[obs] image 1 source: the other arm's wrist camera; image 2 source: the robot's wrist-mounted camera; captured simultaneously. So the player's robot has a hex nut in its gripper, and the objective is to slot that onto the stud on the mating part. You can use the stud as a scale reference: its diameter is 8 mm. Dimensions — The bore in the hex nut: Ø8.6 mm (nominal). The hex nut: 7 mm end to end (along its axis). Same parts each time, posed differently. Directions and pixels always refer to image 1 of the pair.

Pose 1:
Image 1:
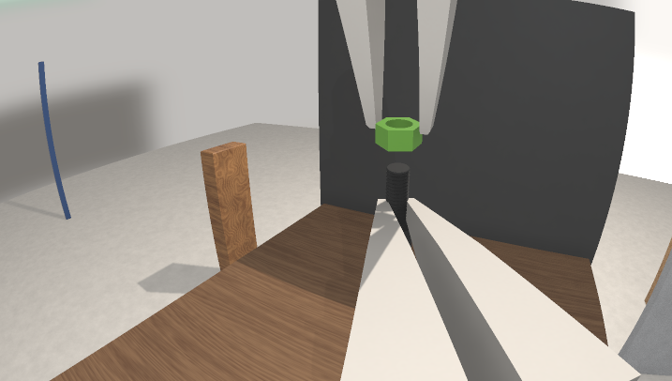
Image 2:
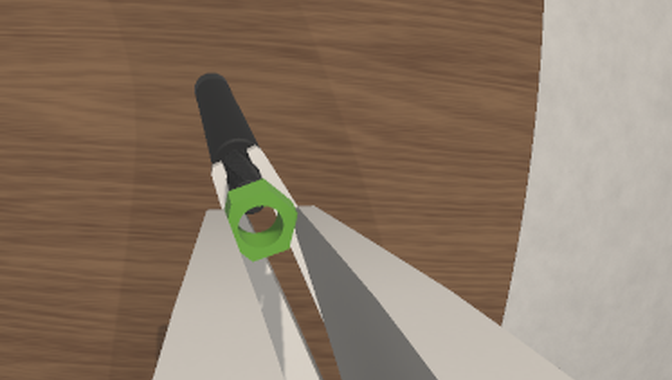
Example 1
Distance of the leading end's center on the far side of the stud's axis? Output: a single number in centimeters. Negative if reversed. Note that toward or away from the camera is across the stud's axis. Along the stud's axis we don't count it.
0.00

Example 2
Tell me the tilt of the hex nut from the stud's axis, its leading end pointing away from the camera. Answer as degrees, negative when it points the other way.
0

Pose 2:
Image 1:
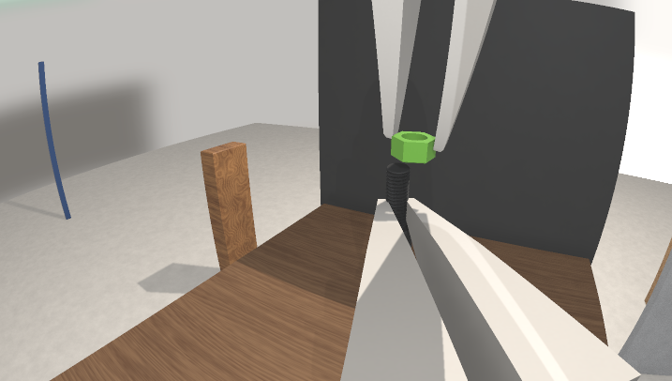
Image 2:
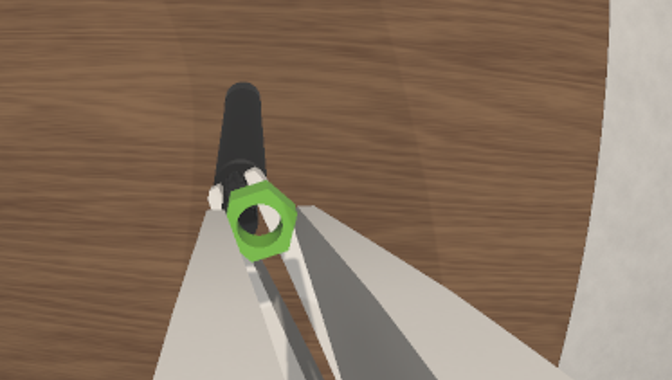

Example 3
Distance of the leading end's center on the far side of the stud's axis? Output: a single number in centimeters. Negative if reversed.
0.23

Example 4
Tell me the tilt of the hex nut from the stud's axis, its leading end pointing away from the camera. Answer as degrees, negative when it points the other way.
-5

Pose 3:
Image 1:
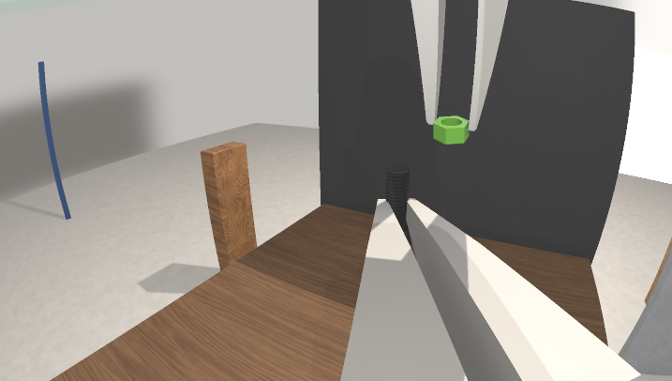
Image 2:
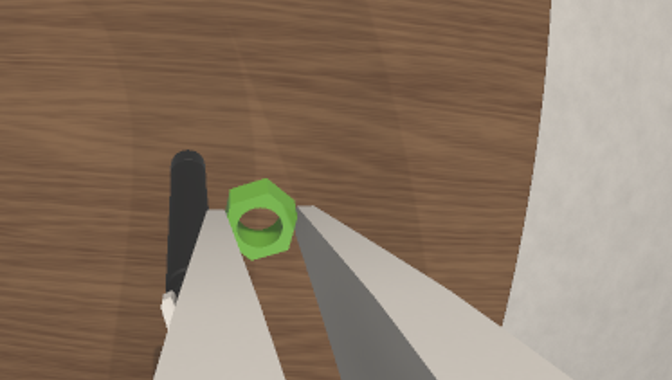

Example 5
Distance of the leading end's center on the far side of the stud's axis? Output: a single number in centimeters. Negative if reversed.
2.92

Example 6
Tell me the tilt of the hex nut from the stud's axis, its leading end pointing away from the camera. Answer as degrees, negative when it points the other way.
3
